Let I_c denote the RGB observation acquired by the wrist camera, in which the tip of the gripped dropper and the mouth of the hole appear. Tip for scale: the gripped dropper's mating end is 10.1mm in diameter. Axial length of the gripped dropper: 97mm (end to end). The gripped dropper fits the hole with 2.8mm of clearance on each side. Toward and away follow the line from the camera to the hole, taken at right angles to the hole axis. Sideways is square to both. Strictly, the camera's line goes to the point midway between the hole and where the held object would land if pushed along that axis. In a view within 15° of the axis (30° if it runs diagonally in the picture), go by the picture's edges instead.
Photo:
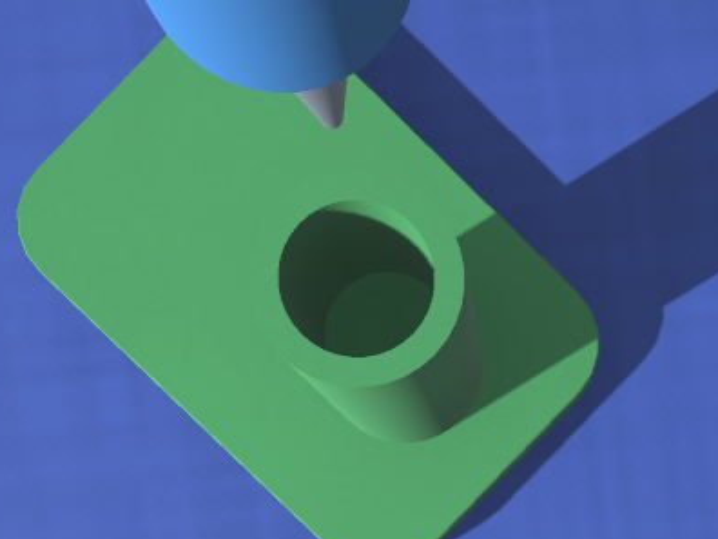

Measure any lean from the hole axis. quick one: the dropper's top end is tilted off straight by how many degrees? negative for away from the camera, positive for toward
+2°
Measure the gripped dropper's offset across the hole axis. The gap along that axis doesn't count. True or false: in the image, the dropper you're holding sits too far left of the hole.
False
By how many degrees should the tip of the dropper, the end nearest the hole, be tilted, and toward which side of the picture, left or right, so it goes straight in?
2° to the right
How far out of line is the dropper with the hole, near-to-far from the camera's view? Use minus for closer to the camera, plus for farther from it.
+8.8 mm
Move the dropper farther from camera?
No
